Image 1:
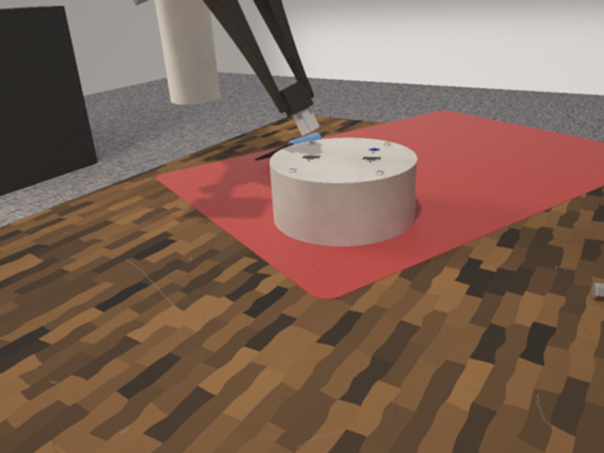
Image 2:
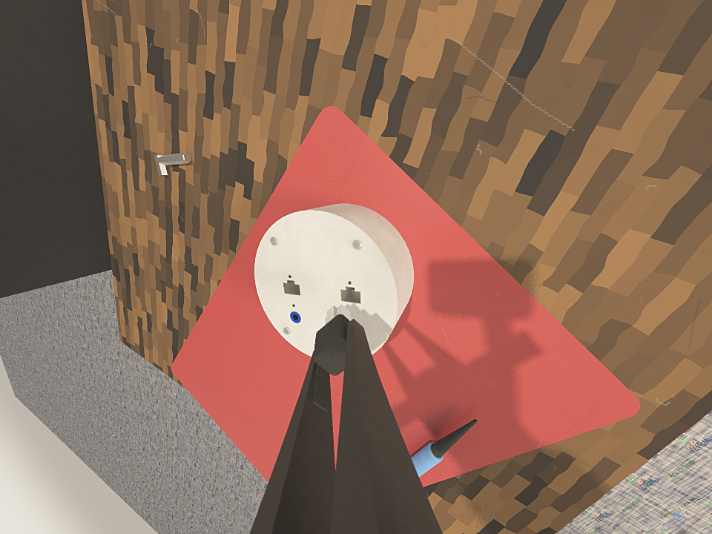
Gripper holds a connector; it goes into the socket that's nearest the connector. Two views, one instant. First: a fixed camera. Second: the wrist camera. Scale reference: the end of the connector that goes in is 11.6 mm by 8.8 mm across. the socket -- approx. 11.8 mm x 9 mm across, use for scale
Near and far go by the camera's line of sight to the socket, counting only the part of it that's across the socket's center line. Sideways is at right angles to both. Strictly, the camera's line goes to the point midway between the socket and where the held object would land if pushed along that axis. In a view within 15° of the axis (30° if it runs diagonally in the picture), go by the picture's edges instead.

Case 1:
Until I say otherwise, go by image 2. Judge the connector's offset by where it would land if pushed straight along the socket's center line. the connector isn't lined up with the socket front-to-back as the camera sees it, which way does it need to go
forward, toward the camera
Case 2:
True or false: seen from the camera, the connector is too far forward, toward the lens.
False
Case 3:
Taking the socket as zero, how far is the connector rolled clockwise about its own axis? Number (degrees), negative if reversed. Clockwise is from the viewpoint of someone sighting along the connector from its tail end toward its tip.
-38
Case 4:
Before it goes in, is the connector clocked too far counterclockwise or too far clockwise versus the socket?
counterclockwise
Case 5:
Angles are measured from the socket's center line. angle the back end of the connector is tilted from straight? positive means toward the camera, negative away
+15°
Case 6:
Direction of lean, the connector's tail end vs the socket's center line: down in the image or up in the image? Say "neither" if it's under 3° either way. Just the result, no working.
Down
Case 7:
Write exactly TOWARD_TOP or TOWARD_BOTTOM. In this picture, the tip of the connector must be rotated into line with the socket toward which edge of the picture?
TOWARD_BOTTOM
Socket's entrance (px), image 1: [311, 157]
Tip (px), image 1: [311, 131]
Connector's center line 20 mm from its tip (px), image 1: [297, 104]
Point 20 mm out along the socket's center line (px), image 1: [310, 128]
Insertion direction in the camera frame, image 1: [0.04, 0.91, 0.41]
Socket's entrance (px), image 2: [350, 296]
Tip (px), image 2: [337, 314]
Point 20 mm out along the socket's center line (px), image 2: [334, 311]
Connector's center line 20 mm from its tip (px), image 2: [337, 338]
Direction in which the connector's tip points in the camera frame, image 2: [-0.06, -0.38, 0.92]
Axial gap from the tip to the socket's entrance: 17.1 mm
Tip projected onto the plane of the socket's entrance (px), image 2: [351, 301]
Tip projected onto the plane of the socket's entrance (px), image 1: [312, 155]
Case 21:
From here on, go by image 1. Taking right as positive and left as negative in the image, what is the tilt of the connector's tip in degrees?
24°
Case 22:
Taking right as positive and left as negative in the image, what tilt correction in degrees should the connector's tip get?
-24°
